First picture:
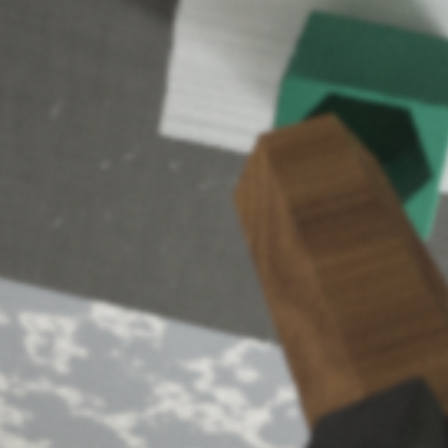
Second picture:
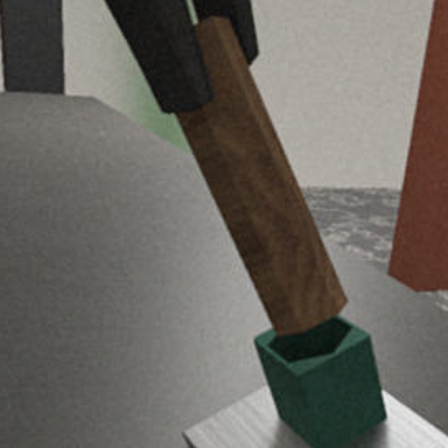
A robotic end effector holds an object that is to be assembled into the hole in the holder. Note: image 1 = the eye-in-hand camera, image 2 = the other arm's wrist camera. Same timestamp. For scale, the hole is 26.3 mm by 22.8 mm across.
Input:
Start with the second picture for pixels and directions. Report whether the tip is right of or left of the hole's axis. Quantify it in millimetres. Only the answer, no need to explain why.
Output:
Right, 2.2 mm
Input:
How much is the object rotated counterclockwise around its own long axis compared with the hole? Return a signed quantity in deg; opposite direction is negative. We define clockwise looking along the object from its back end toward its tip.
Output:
19
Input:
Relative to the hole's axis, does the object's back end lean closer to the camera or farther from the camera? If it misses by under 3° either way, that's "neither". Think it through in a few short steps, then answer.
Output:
If it were straight, the object would be seen about 59° from end-on
It's seen about 79° from end-on
Its back end leans 79 - 59 = 20° farther from the camera, so its tip points closer to the camera
So: Farther
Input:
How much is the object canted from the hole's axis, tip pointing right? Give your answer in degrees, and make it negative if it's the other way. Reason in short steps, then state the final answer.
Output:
Tip at [312, 319]
50 mm back along its center line: [237, 148]
If it were straight, that would be at [266, 147]
The difference has a component of 29.6 px left
At about 3.97 px/mm, that's 29.6 / 3.97 = 7.5 mm
Its back end leans asin(7.5 / 50) = 9° that way, so its tip points right
So: 9
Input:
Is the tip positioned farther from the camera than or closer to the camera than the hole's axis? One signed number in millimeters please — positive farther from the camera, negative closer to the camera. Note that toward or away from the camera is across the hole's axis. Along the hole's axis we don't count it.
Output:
-7.0
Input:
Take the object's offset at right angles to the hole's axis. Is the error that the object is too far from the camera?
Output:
No
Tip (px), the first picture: [305, 177]
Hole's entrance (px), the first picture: [356, 161]
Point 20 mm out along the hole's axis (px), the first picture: [343, 224]
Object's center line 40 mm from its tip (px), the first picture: [381, 346]
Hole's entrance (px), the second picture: [309, 336]
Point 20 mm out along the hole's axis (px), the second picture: [293, 278]
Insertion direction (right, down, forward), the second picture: [0.27, 0.76, 0.59]
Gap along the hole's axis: 9.8 mm
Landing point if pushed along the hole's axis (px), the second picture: [320, 347]
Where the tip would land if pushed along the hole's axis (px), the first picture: [313, 148]
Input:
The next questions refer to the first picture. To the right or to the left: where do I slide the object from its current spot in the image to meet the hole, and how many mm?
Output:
To the right, 7.3 mm
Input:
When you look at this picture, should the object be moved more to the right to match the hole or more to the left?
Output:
right
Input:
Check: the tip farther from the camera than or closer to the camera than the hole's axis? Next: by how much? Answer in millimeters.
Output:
Closer, 0.5 mm
